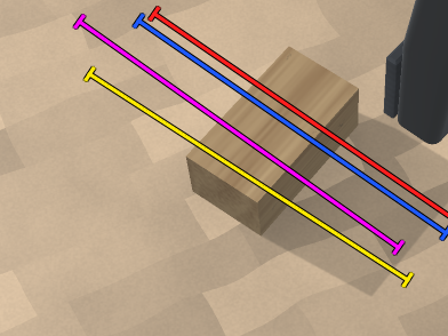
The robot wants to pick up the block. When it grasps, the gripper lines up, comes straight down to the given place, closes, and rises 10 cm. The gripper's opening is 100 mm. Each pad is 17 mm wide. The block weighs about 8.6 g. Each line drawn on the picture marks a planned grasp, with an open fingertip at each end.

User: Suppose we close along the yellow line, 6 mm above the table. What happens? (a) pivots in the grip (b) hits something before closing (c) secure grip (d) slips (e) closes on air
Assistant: c
